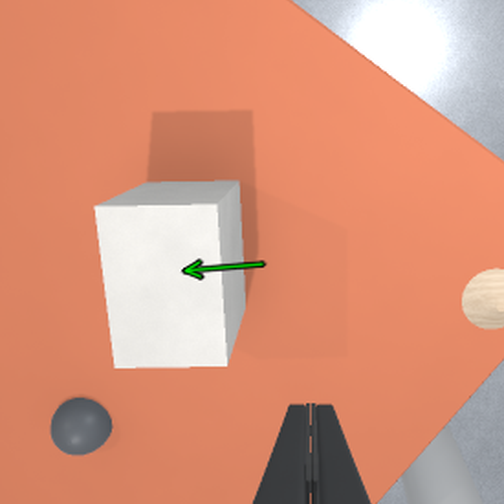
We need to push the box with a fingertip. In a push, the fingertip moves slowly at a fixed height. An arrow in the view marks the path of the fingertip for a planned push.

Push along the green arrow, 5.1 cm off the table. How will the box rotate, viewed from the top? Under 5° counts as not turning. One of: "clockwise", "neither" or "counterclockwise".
neither
